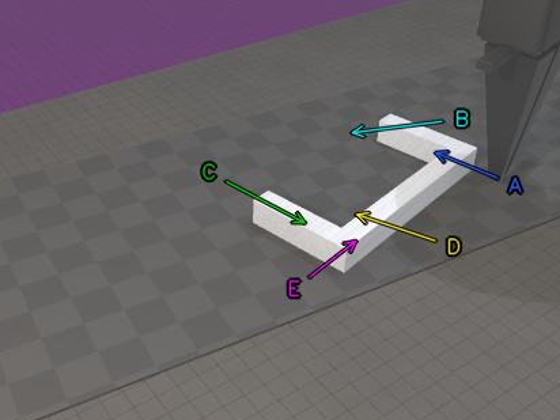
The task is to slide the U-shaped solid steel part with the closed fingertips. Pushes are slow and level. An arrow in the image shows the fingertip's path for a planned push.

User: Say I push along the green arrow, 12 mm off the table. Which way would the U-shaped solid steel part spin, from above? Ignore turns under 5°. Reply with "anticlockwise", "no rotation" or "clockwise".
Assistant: anticlockwise
